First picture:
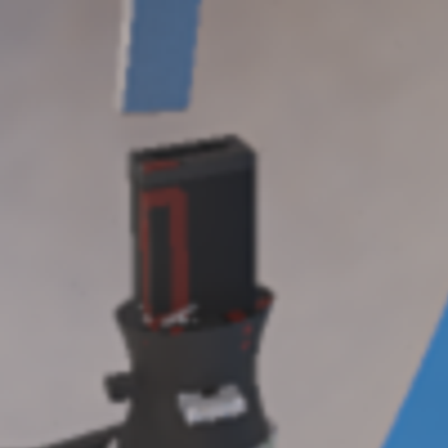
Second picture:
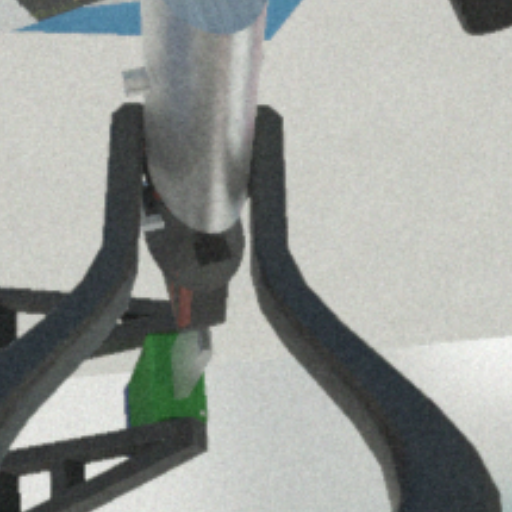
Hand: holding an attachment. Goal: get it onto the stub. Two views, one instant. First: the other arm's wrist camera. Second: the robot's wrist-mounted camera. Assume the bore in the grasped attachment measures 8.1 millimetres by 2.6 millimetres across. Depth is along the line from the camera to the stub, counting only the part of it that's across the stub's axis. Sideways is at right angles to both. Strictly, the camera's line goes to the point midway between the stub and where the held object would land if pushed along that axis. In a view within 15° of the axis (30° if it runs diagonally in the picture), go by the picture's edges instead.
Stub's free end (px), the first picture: (151, 111)
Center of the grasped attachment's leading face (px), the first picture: (191, 150)
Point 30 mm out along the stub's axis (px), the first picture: (112, 374)
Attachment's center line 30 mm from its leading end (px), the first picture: (194, 418)
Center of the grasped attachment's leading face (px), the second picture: (191, 289)
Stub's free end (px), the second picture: (204, 326)
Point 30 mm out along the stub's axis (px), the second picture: (247, 245)
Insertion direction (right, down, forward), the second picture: [-0.16, 0.50, 0.85]
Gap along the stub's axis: 4 mm
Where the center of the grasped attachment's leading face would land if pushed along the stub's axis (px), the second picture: (187, 298)
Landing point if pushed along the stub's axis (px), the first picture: (196, 116)
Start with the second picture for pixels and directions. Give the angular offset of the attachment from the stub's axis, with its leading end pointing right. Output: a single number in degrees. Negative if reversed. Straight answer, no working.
10
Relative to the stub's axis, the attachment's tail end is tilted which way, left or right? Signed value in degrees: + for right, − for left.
-10
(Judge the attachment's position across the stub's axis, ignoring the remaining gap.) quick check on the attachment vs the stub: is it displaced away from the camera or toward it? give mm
away from the camera, 2 mm
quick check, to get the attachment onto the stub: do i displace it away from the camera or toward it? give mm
toward the camera, 2 mm
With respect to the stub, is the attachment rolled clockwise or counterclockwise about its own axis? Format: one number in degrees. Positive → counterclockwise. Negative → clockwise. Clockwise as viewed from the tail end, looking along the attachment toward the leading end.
9
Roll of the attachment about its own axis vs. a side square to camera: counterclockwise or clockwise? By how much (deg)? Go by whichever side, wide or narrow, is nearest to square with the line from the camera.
Counterclockwise, 17°
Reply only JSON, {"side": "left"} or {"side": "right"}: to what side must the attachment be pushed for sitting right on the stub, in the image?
{"side": "right"}
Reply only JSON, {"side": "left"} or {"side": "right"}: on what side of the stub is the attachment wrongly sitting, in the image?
{"side": "left"}
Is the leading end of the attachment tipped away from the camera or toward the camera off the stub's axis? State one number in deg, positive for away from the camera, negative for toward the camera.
-3
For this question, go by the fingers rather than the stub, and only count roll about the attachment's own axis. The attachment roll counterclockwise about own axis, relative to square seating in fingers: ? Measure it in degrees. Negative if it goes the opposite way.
16
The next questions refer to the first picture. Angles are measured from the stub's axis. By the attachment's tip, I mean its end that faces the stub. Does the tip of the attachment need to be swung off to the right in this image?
Yes.
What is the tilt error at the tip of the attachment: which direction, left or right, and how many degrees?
Left, 10°
